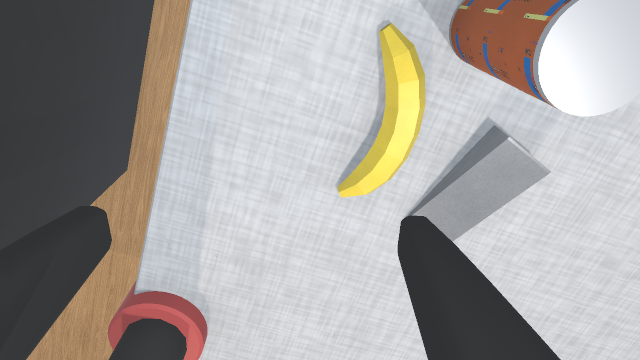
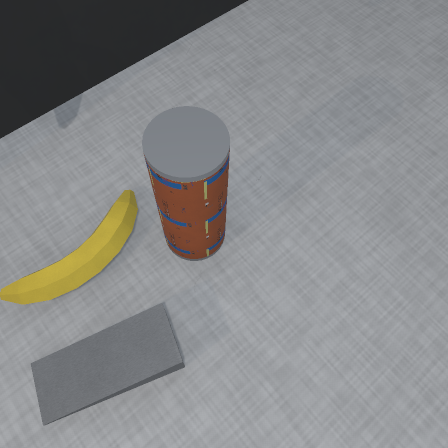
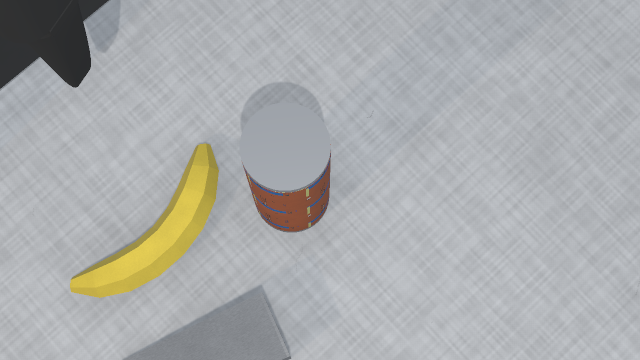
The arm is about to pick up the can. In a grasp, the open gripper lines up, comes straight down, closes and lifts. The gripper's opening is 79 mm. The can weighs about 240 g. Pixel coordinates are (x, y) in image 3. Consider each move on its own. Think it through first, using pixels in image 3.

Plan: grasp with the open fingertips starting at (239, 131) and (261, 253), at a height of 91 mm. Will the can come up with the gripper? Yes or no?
Way in: clear.
The fingers overlap it by 43 mm from their tips.
They meet a corner or a slope.
That's too steep for friction to hold.
Answer: No

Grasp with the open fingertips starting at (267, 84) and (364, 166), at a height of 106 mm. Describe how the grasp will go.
Way in: clear.
The fingers overlap it by 28 mm from their tips.
They meet a corner or a slope.
That's too steep for friction to hold.
Answer: It slips out as the fingers close.

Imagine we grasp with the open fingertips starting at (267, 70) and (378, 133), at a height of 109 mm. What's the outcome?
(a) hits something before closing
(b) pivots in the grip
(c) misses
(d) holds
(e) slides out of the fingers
Way in: clear.
Between the pads: nothing. They close 8 mm to the side of it.
Answer: c
